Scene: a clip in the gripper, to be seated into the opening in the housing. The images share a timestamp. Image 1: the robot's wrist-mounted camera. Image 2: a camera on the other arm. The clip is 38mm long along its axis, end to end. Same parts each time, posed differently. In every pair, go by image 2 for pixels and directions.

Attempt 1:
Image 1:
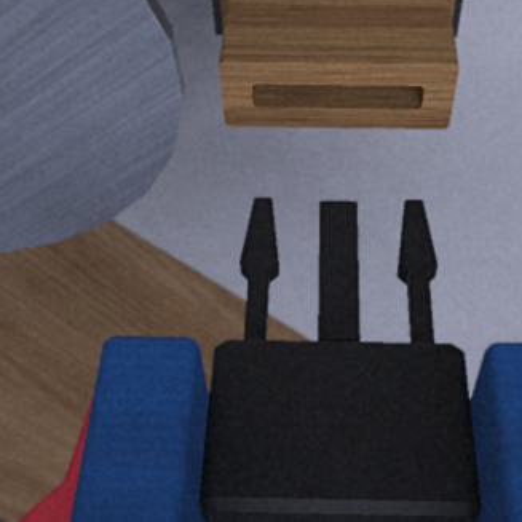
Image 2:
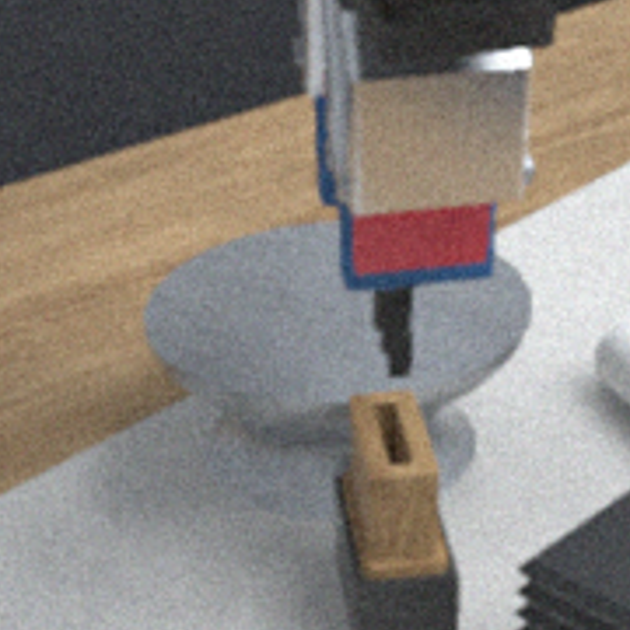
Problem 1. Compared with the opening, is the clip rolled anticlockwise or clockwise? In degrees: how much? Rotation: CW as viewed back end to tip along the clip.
0°
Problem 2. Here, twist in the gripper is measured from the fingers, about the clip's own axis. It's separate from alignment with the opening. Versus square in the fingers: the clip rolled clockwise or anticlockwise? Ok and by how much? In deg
0°

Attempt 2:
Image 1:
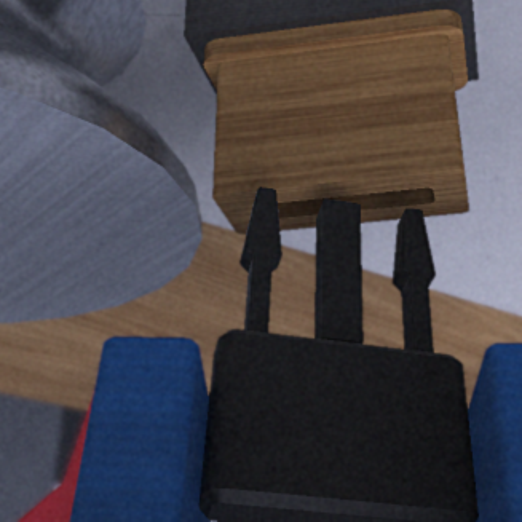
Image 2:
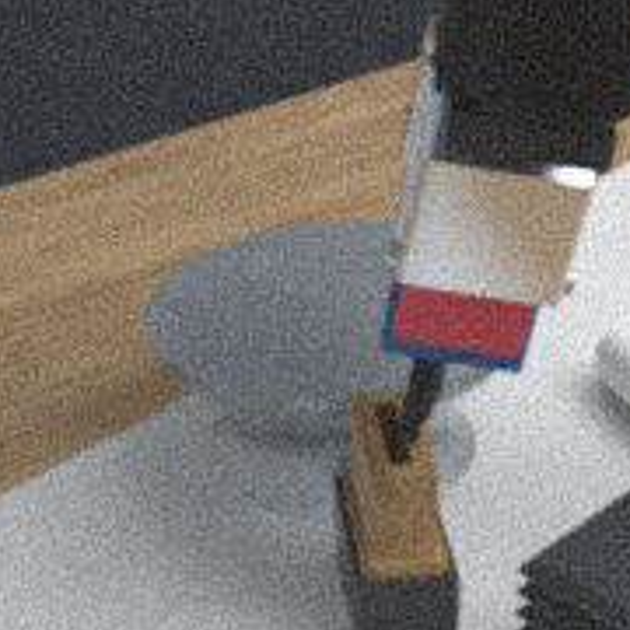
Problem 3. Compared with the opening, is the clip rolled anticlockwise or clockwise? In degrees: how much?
Clockwise, 23°
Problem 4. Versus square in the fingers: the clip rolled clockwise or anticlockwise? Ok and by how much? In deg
Clockwise, 12°
